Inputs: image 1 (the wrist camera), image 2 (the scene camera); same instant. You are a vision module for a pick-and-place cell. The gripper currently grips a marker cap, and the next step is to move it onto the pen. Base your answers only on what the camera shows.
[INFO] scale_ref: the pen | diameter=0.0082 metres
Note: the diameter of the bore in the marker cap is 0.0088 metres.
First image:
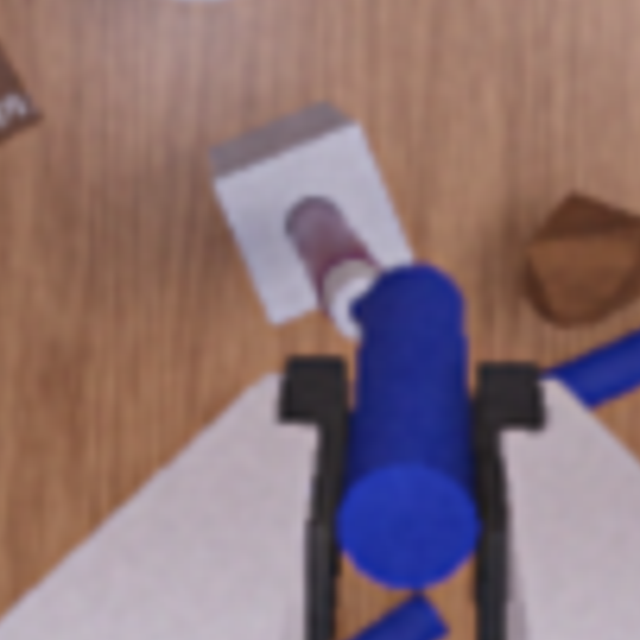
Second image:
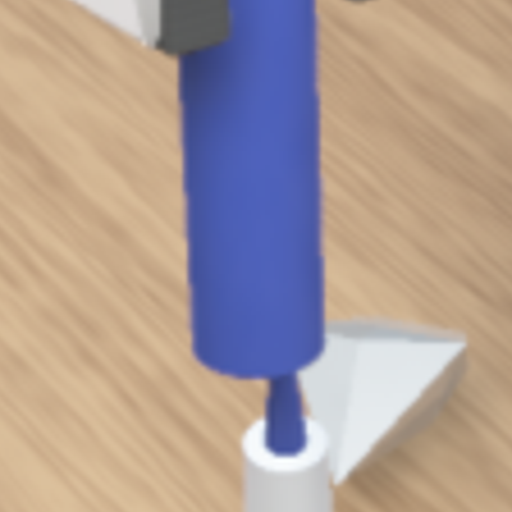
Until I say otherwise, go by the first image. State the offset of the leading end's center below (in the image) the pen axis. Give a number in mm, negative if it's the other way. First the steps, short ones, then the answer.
Leading end at [413, 310], pen at [372, 322]
Gap along the axis ≈ 5.9 mm
Pushed straight on, it lands at [406, 302]
Its miss has a component of 20.3 px up in the image
Scale that way ≈ 8.73 px/mm
Offset = 20.3 / 8.73 = 2.3 mm
So: -2.3

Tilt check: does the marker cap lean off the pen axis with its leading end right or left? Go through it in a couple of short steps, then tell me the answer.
Leading end at [413, 310]
50 mm back along its center line: [408, 510]
If it were straight, that would be at [486, 408]
The difference has a component of 74.0 px left
At about 11.87 px/mm, that's 74.0 / 11.87 = 6.2 mm
Its back end leans asin(6.2 / 50) = 7° that way, so its leading end points right
So: Right

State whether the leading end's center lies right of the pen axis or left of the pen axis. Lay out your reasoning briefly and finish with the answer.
Leading end at [413, 310], pen at [372, 322]
Gap along the axis ≈ 5.9 mm
Pushed straight on, it lands at [406, 302]
Its miss has a component of 34.1 px right
Scale that way ≈ 8.81 px/mm
Offset = 34.1 / 8.81 = 3.9 mm
So: Right

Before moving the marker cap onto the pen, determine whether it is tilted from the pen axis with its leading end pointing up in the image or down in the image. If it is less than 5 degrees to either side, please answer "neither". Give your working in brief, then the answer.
Leading end at [413, 310]
50 mm back along its center line: [408, 510]
If it were straight, that would be at [486, 408]
The difference has a component of 104.5 px down in the image
At about 11.6 px/mm, that's 104.5 / 11.6 = 9.0 mm
Its back end leans asin(9.0 / 50) = 10° that way, so its leading end points up in the image
So: Up
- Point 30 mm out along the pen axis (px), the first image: [403, 374]
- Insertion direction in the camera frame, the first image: [-0.05, -0.19, 0.98]
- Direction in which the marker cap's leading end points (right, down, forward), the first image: [0.08, -0.36, 0.93]
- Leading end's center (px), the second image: [258, 348]
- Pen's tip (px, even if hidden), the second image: [282, 366]
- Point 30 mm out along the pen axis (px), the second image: [271, 94]
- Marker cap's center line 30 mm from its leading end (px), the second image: [246, 26]
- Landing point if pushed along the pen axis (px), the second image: [261, 399]

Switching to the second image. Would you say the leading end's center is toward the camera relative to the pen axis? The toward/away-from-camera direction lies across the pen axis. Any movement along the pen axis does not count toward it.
Yes

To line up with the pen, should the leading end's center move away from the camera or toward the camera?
Away
